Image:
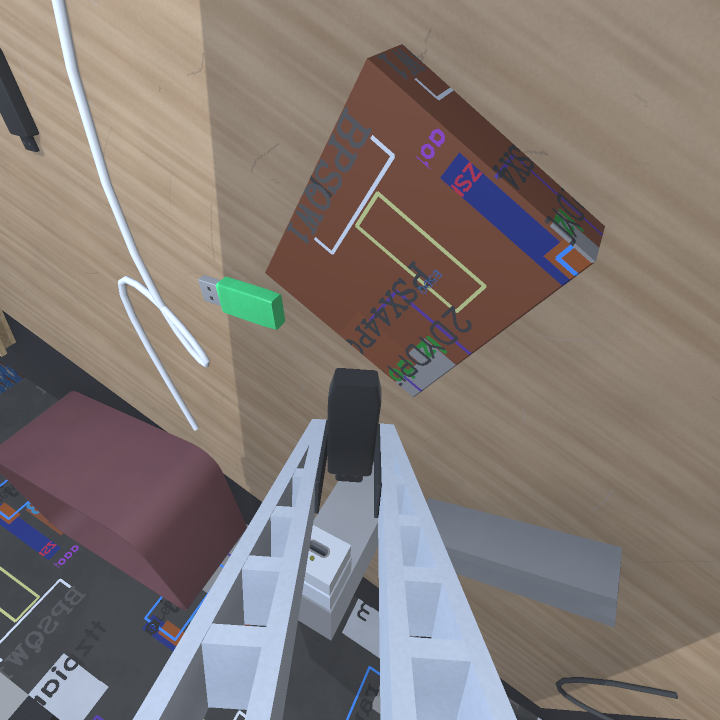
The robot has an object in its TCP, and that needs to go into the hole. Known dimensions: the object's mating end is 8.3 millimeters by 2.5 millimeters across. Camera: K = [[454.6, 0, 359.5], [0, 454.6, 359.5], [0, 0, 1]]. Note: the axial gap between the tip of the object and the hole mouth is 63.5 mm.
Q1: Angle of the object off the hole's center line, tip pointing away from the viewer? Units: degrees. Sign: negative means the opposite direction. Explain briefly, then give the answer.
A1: Tip at (349, 478)
30 mm back along its center line: (353, 415)
If it were straight, that would be at (351, 415)
The difference has a component of 0.8 px toward the viewer
At about 3.16 px/mm, that's 0.8 / 3.16 = 0.3 mm
Its rear end leans asin(0.3 / 30) = 1° that way, so its tip points away from the viewer
=> 1
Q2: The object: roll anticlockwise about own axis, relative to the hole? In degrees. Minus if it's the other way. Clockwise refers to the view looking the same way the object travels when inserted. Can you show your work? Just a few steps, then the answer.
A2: Across its tip, its midline runs from (335, 477) to (362, 479)
Matched to the hole, that would run from (337, 472) to (361, 484)
So it's rolled about 25° anticlockwise
=> 25
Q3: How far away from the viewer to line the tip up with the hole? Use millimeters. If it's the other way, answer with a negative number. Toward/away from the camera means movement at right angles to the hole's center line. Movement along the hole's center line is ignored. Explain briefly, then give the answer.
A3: Tip at (349, 478), hole at (317, 548)
Gap along the axis ≈ 63.5 mm
Pushed straight in, it lands at (345, 563)
Its miss has a component of 15.8 px toward the viewer
Scale that way ≈ 2.53 px/mm
Offset = 15.8 / 2.53 = 6.2 mm
=> 6.2
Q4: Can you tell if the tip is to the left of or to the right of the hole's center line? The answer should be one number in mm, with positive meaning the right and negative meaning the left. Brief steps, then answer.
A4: Tip at (349, 478), hole at (317, 548)
Gap along the axis ≈ 63.5 mm
Pushed straight in, it lands at (345, 563)
Its miss has a component of 27.1 px to the right
Scale that way ≈ 2.51 px/mm
Offset = 27.1 / 2.51 = 10.8 mm
=> 10.8
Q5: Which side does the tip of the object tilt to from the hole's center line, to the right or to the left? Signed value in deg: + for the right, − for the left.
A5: -1
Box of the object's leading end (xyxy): [335, 474, 362, 482]
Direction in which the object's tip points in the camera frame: [-0.05, 0.70, 0.71]
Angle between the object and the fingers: 68°
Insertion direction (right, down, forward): [-0.04, 0.71, 0.70]
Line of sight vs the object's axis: 30°
